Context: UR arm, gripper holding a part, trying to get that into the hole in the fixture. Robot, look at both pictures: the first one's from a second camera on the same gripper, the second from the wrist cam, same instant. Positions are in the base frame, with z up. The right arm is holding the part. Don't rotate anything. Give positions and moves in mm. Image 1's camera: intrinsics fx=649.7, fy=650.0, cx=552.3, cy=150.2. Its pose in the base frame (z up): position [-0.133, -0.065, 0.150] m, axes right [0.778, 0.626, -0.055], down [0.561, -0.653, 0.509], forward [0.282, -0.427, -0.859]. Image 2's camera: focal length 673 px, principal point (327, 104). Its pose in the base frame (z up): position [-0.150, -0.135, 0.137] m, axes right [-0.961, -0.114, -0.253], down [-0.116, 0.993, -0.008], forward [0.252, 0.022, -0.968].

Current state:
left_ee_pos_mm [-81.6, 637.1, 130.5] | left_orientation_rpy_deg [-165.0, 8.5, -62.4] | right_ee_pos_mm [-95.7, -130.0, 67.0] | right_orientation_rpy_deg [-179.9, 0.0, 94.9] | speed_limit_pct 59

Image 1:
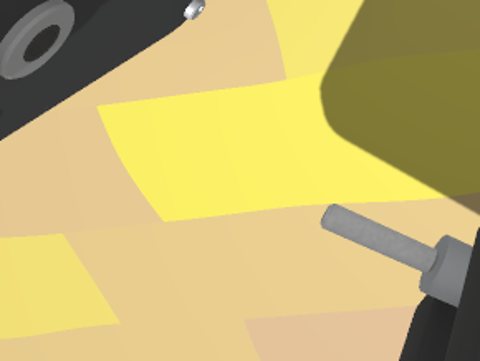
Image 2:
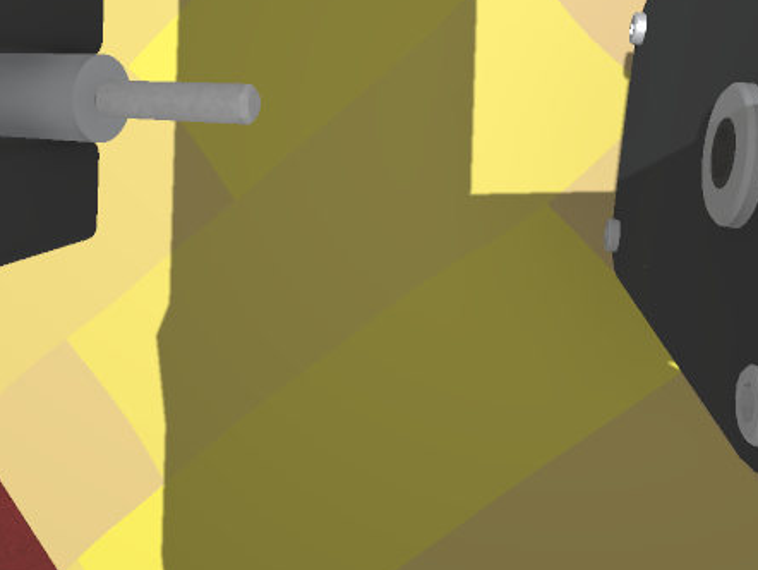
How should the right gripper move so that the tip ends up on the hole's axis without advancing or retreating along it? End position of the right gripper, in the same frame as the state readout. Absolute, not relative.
[-95.7, -130.8, 66.4]
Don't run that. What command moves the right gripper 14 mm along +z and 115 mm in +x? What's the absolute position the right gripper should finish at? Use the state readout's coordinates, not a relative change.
[19.3, -130.0, 81.0]
